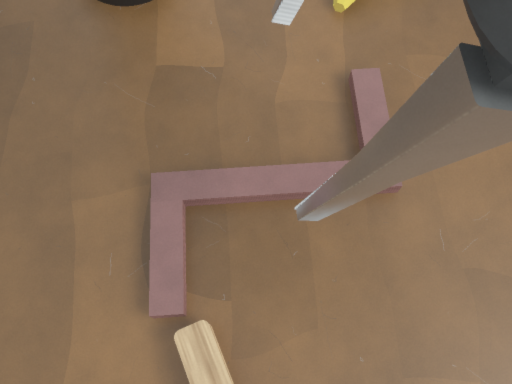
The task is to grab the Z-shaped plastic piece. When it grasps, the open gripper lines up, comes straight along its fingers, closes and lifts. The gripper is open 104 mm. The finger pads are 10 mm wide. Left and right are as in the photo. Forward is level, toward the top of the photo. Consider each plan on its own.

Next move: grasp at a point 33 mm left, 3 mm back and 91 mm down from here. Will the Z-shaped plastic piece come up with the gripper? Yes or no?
Yes

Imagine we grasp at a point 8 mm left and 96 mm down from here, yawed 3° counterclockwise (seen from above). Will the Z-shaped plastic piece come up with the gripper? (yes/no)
yes

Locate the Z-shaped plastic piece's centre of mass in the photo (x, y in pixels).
(275, 182)

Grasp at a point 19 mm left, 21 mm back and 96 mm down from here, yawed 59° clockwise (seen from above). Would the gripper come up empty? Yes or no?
Yes

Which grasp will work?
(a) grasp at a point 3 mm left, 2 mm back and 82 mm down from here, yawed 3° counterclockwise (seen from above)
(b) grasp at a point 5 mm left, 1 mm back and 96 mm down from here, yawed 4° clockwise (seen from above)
(b)

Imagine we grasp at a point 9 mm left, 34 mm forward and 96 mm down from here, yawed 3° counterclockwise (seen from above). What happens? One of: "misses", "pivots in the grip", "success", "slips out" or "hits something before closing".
success

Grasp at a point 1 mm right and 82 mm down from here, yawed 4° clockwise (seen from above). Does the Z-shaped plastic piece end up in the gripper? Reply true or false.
false

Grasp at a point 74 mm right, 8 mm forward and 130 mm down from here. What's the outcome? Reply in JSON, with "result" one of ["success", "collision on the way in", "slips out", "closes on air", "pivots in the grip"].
{"result": "collision on the way in"}

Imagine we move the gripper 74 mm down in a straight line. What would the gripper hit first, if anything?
Nothing

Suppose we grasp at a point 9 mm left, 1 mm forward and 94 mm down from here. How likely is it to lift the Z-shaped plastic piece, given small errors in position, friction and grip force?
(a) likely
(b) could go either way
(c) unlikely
a
